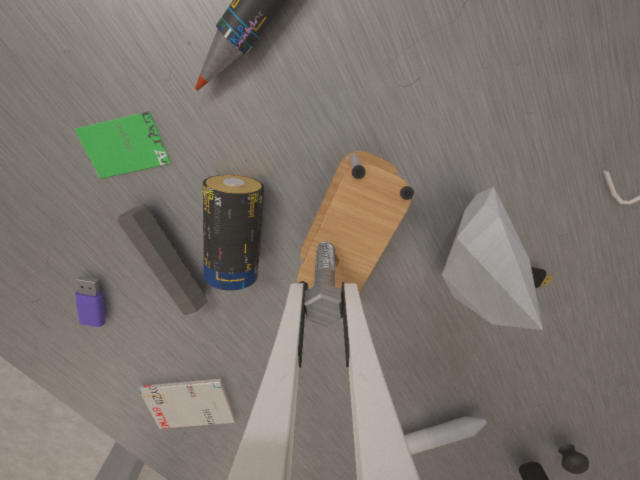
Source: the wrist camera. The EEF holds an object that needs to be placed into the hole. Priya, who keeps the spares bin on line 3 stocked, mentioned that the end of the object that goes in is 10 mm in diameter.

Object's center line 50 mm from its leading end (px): (323, 311)
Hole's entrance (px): (329, 261)
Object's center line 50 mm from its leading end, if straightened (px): (326, 306)
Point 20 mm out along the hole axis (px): (330, 280)
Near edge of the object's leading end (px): (325, 241)
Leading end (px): (325, 248)

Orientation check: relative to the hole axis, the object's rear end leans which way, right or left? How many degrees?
Left, 1°

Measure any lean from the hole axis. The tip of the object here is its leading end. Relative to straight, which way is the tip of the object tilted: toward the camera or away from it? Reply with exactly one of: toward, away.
toward

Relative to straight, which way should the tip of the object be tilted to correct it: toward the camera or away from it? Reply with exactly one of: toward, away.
away
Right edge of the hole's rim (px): (339, 260)

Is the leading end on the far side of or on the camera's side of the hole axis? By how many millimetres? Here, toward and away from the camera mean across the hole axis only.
Camera's side, 9.5 mm

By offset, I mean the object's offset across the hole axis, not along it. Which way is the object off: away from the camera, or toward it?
toward
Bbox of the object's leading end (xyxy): [317, 241, 334, 256]
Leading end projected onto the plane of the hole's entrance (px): (325, 246)
